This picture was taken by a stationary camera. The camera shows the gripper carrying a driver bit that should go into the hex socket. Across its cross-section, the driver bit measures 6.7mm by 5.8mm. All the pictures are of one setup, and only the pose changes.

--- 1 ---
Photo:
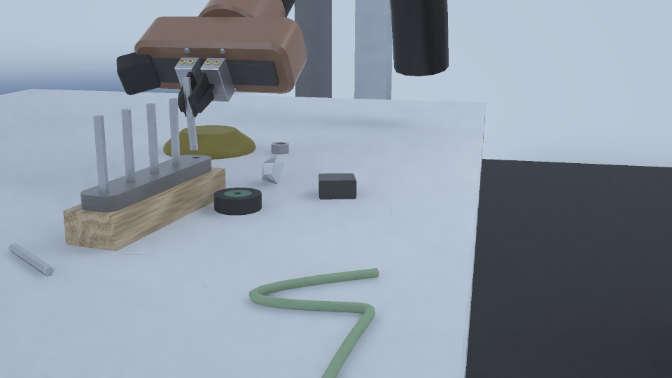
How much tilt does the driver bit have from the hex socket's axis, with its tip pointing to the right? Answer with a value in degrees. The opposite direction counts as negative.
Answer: 4

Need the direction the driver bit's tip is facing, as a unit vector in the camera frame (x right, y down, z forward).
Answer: [0.07, 0.97, 0.21]

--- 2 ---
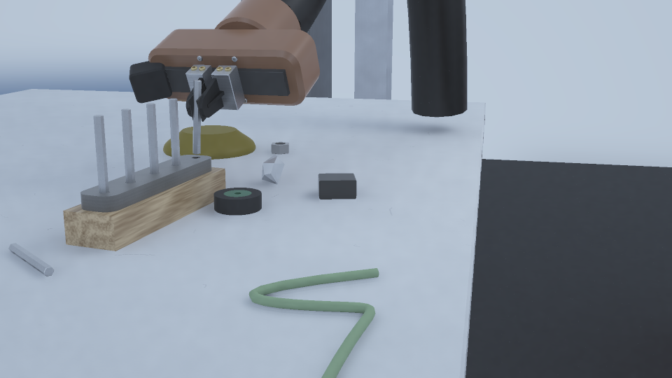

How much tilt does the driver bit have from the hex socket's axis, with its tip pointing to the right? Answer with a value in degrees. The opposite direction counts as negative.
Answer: -3

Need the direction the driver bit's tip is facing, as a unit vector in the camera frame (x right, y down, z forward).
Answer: [-0.06, 0.96, 0.26]
